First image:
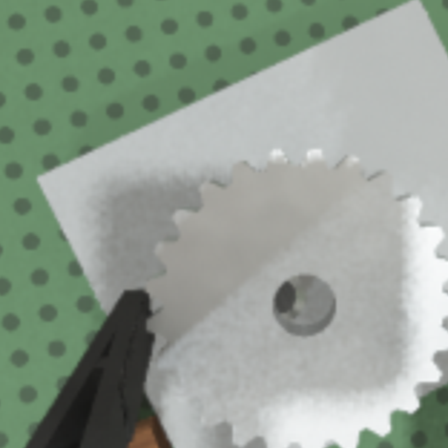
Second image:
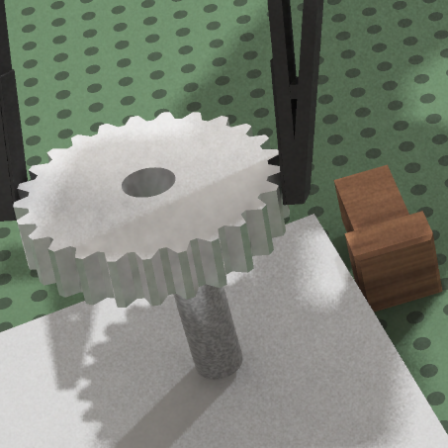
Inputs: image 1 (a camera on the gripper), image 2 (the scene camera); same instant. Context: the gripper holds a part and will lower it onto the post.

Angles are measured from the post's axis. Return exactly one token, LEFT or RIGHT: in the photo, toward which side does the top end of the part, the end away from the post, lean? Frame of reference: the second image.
RIGHT
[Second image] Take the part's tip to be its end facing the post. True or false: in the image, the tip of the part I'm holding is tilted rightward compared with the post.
False
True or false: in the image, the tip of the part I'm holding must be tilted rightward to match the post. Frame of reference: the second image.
True
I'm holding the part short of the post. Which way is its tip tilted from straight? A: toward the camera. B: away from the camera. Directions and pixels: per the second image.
A
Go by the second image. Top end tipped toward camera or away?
away
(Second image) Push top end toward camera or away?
toward
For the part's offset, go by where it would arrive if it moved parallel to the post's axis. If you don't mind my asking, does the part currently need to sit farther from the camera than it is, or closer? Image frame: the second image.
closer
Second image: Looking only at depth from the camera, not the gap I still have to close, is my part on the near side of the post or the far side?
It's on the far side.
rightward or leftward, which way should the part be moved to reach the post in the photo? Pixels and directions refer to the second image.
rightward
